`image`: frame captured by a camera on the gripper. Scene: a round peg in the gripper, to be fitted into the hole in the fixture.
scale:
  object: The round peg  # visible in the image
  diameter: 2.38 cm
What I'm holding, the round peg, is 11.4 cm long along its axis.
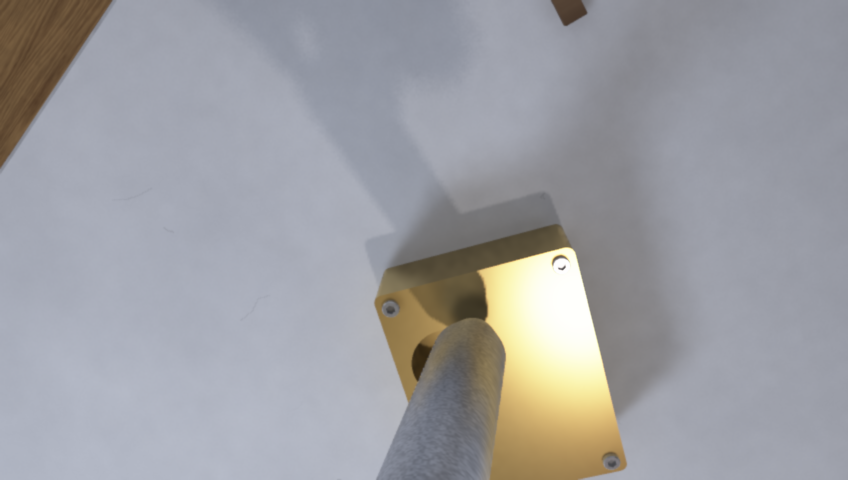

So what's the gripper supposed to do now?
Tilt the round peg's rear end 7 degrees to the right and 5 degrees away from the viewer, pivoting on its tip. Shift the round peg 0.008 m to the left and 0.016 m away from the viewer. Then slide it straight in.
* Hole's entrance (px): (449, 364)
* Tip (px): (473, 340)
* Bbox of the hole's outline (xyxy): [411, 329, 488, 398]
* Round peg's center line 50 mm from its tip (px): (455, 405)
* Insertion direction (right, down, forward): [0.06, -0.30, 0.95]
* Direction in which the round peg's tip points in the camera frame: [0.18, -0.21, 0.96]
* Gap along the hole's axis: 0.012 m
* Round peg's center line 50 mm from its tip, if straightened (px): (475, 422)
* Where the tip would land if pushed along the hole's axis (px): (473, 325)
